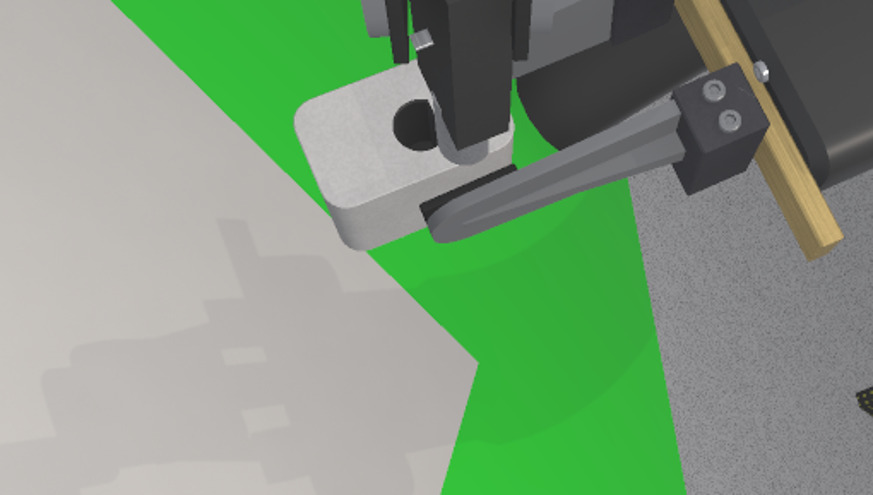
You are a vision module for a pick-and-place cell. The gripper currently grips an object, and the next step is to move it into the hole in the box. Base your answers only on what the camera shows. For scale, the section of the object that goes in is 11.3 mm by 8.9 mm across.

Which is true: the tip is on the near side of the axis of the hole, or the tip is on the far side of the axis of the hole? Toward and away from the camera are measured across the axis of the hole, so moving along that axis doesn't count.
Near side
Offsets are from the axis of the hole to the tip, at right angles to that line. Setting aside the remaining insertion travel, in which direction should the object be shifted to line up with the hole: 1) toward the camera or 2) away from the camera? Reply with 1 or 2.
2
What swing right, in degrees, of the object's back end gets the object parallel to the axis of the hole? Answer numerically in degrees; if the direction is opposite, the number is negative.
0
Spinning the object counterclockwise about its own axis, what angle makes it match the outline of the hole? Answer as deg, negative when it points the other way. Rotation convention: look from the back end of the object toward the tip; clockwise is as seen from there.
0
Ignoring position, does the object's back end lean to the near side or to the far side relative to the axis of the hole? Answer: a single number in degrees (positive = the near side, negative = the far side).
-1
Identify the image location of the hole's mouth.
(420, 125)
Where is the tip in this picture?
(465, 146)
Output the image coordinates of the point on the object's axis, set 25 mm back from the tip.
(462, 86)
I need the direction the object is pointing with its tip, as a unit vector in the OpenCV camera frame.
[-0.03, 0.22, 0.98]
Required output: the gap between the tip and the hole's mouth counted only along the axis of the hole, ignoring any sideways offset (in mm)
12
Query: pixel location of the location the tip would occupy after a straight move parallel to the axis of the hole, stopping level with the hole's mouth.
(466, 169)
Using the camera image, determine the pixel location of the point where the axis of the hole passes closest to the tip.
(417, 99)
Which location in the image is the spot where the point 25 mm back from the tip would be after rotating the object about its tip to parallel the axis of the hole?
(463, 87)
